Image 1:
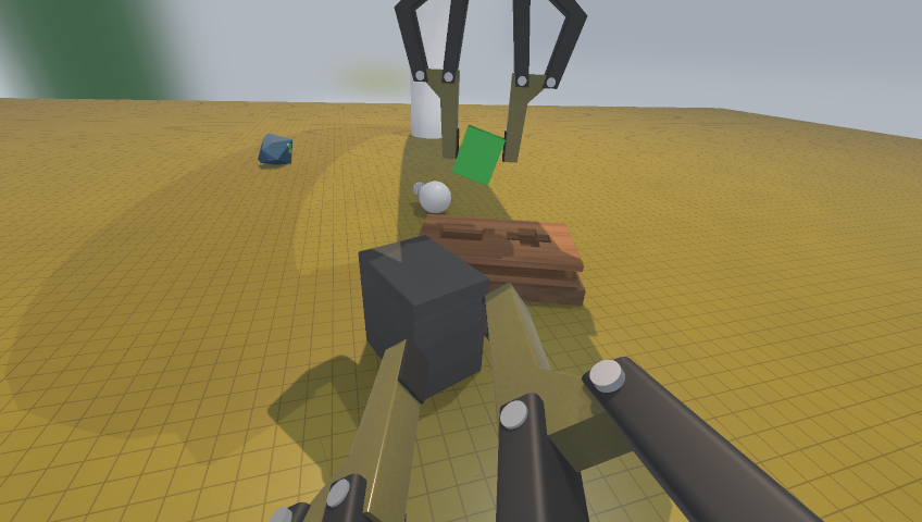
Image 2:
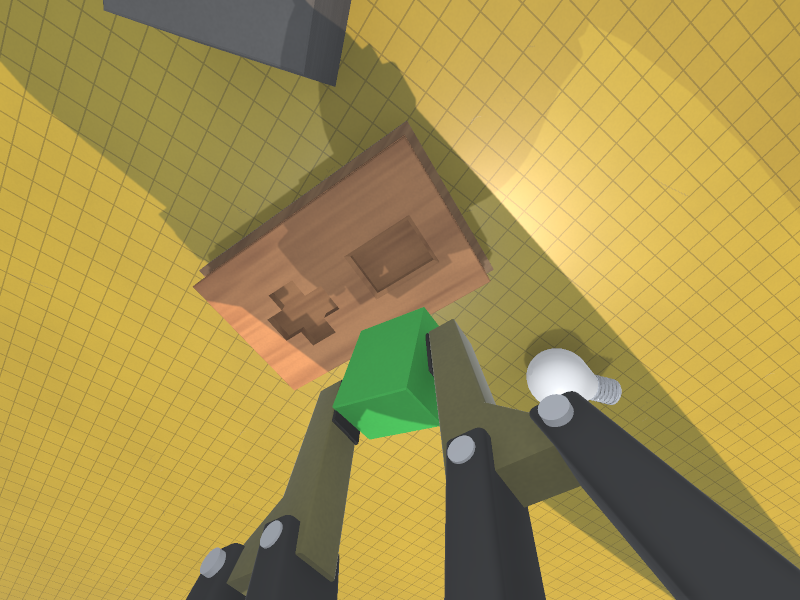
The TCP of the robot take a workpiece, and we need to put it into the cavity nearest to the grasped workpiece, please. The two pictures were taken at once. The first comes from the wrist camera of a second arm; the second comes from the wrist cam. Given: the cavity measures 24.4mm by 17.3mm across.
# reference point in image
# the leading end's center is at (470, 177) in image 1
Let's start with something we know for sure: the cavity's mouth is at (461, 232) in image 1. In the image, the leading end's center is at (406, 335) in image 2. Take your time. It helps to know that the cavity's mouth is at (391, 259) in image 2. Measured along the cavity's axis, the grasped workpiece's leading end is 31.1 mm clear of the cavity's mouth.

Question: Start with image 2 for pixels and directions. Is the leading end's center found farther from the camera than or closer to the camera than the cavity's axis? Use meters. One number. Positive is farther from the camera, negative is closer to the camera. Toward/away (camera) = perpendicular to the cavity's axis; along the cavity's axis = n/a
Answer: +0.0124
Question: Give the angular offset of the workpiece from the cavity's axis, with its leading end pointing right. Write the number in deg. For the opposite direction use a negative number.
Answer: +10
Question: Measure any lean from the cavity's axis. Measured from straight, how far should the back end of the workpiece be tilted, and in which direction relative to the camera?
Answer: 15°, toward the camera
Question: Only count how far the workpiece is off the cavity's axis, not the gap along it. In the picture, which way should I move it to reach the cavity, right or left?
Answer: left
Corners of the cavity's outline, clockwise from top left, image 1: (443, 225), (482, 228), (481, 239), (440, 236)
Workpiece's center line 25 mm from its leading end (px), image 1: (485, 136)
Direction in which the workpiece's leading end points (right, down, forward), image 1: [-0.34, 0.86, 0.37]
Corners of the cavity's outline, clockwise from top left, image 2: (349, 257), (407, 220), (433, 261), (377, 294)
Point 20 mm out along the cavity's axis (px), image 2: (390, 282)
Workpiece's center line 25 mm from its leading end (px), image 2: (388, 408)
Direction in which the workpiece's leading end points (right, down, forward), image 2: [0.19, -0.64, 0.74]
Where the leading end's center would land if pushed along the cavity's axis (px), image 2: (405, 291)
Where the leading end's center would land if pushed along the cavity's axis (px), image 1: (467, 224)
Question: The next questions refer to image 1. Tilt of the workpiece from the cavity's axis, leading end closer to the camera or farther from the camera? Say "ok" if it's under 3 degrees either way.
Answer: Closer
